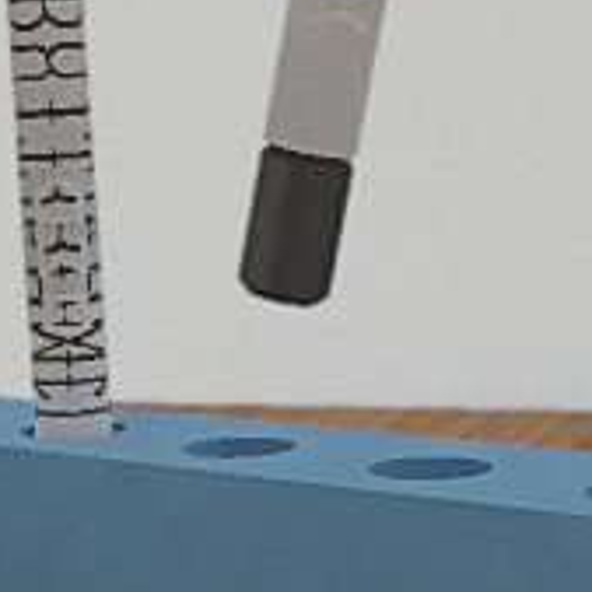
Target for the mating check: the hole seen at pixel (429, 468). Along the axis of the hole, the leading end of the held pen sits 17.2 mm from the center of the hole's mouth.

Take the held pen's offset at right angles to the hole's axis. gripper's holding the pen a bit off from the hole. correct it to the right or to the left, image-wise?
to the right
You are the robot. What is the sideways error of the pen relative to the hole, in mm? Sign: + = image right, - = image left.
-11.7 mm
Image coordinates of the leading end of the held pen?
[281, 297]
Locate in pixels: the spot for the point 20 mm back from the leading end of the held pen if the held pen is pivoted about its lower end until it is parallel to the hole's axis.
[264, 65]
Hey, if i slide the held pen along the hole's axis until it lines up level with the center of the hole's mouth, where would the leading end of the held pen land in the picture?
[295, 498]
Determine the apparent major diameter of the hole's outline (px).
127 px
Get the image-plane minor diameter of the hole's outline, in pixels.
24 px
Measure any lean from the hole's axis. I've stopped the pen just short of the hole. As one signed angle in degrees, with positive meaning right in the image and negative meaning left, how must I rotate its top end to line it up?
-14°
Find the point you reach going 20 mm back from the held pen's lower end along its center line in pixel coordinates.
[324, 69]
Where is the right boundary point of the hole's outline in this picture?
[493, 466]
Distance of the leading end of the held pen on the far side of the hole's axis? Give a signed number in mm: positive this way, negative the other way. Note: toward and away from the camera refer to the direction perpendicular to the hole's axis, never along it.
-11.8
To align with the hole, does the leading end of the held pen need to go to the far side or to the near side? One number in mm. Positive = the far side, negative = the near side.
+11.8
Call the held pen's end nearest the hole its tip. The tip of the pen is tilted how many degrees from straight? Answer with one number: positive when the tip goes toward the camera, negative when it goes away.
-5°
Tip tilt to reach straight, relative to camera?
5° toward the camera.
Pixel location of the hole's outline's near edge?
[432, 480]
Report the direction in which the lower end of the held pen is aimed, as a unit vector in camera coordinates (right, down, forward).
[-0.16, 0.98, 0.10]
